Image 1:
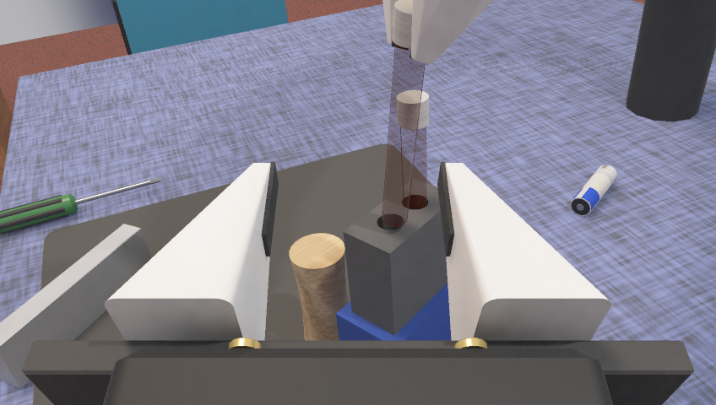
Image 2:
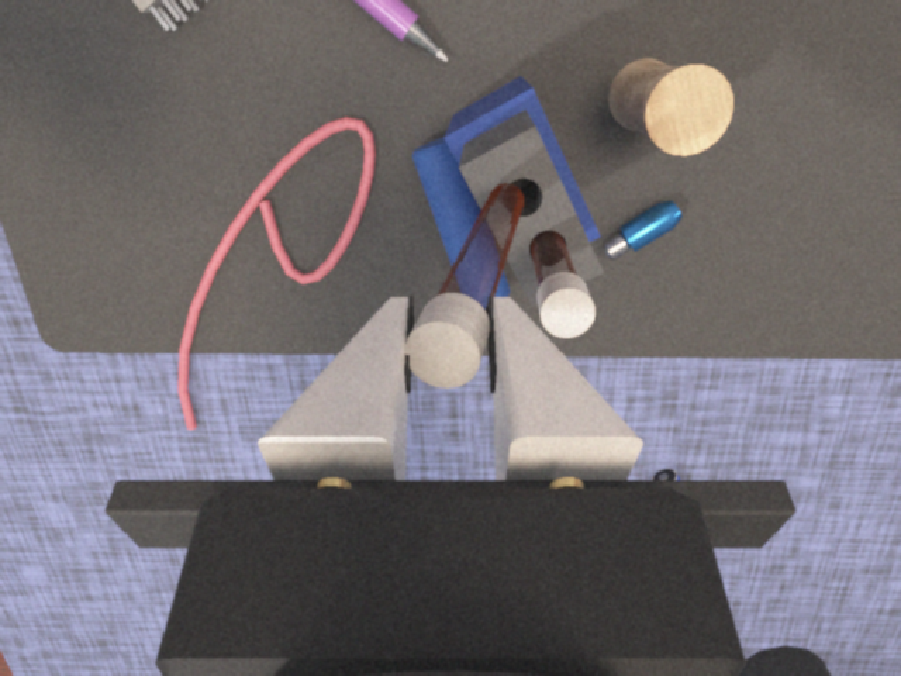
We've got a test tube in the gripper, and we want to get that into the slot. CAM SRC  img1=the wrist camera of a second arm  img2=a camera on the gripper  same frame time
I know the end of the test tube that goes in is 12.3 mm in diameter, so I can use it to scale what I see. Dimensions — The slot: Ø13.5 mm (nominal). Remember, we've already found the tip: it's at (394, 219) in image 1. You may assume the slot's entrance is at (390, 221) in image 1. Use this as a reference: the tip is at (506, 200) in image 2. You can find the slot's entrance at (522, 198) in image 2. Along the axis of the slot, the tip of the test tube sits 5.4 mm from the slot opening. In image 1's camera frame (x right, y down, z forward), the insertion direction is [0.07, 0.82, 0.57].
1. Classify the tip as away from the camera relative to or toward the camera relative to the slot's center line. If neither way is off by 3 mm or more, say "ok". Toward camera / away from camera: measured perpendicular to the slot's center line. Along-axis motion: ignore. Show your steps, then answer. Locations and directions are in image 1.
Image 1: tip at (394, 219), slot at (390, 221)
Image 2: tip at (506, 200), slot at (522, 198)
Let g be the gap along the axis, d the offset away from image 1's camera, and s the offset to the right in image 1
s ≈ 1.9 mm
In image 1 it looks 1.0 mm out along the axis: 0.8 g + 0.59 d = 1.0
In image 2 it looks -5.6 mm across the axis (right is positive): 0.78 d - 0.62 s = -5.6
Solving: g = 5.4 mm, d = -5.7 mm
So: Toward
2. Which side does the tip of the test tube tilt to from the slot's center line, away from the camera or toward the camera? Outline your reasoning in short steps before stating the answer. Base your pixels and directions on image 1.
If it were straight, the test tube would be seen about 54° from end-on
It's seen about 47° from end-on
Its rear end leans 54 - 47 = 7° toward the camera, so its tip points away from the camera
So: Away
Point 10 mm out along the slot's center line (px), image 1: (389, 205)
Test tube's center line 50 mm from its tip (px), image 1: (402, 133)
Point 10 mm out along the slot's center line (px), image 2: (524, 204)
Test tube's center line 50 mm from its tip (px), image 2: (484, 252)
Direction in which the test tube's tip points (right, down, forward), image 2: [0.19, -0.47, 0.86]
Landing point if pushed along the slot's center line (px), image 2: (505, 197)
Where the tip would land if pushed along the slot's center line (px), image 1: (394, 228)
